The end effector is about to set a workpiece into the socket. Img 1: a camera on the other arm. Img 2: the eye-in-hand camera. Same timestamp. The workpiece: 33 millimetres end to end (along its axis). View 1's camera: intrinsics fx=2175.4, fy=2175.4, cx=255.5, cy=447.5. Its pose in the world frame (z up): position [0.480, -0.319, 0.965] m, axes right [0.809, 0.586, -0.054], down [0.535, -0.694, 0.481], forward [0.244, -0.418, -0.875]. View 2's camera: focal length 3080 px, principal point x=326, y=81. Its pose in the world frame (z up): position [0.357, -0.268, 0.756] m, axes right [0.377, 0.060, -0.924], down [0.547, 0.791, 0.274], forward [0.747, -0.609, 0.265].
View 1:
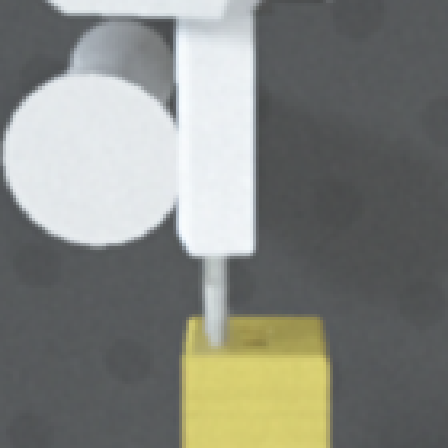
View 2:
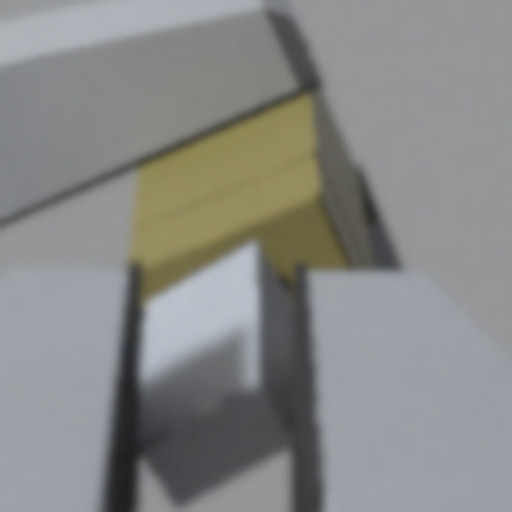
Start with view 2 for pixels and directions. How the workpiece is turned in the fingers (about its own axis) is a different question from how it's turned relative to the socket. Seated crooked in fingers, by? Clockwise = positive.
-31°
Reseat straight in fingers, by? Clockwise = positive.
+31°
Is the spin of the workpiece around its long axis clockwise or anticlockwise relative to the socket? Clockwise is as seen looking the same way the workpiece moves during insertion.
anticlockwise
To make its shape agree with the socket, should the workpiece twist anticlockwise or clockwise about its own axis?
clockwise
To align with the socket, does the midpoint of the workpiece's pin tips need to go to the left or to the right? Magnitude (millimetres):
right, 2.2 mm
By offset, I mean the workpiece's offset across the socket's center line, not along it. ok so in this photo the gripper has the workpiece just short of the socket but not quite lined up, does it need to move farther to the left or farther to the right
farther to the right
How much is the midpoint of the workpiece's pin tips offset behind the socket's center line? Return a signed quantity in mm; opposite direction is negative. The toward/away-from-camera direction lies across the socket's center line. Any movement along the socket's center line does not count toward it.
-2.3
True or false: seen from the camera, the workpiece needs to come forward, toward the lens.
False
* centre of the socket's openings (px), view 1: x=256, y=336
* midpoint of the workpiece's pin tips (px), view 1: x=216, y=337
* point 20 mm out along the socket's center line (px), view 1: x=256, y=65
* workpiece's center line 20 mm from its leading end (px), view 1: x=214, y=65
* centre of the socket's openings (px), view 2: x=253, y=299
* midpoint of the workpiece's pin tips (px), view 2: x=220, y=267
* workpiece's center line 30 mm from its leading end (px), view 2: x=217, y=426
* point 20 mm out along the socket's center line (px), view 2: x=255, y=403
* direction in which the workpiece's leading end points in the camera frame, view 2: [-0.03, -0.24, 0.97]
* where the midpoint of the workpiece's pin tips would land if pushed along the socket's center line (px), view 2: x=220, y=266
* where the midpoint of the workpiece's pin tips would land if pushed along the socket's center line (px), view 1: x=216, y=339
